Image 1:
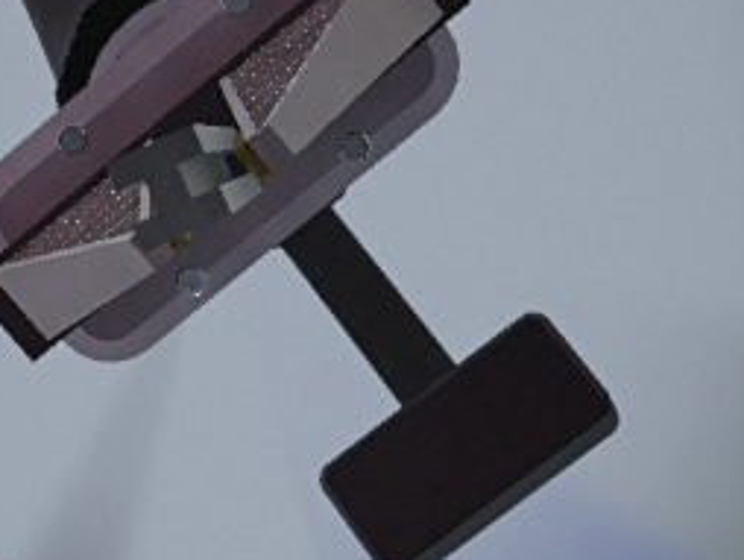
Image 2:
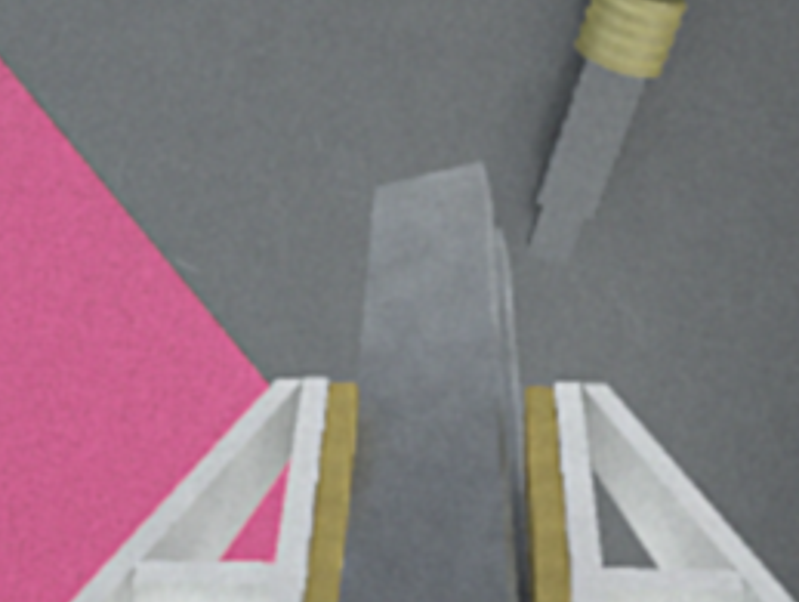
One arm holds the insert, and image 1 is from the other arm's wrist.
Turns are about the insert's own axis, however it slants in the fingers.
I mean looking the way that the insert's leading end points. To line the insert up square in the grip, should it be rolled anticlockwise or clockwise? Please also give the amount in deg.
Clockwise, 15°
